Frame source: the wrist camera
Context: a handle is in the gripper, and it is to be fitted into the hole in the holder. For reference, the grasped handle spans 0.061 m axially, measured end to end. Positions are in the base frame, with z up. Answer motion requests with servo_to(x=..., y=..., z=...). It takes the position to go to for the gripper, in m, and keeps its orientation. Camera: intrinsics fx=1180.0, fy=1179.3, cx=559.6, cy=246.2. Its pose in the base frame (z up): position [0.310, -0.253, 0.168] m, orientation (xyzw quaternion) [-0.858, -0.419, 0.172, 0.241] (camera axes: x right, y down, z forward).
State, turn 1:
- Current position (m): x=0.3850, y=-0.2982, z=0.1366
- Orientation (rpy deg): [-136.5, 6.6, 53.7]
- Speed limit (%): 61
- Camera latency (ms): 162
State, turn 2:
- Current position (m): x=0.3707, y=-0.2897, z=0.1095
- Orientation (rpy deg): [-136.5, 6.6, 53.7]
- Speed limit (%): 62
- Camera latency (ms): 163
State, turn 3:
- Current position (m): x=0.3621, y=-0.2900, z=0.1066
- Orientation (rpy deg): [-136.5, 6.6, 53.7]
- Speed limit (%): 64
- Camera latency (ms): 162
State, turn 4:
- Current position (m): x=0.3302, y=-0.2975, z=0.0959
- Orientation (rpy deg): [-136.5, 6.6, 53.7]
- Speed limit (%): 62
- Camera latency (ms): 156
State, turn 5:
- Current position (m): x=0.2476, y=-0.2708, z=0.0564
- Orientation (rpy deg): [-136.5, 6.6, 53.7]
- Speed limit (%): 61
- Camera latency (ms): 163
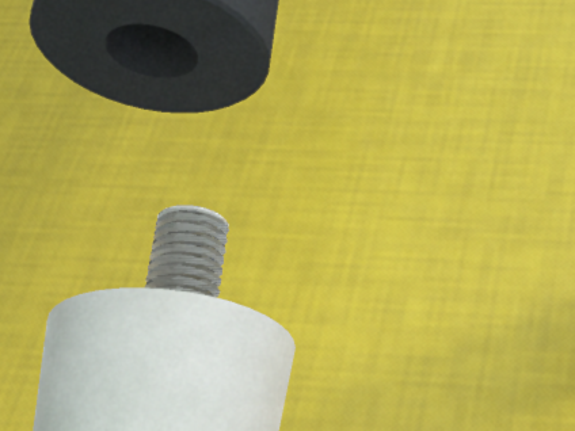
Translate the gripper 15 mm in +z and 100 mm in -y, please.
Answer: servo_to(x=0.2476, y=-0.3708, z=0.0714)

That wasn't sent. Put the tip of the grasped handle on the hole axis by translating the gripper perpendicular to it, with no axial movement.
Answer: servo_to(x=0.2520, y=-0.2695, z=0.0791)

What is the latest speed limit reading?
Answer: 61%

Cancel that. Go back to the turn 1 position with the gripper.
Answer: servo_to(x=0.3850, y=-0.2982, z=0.1366)
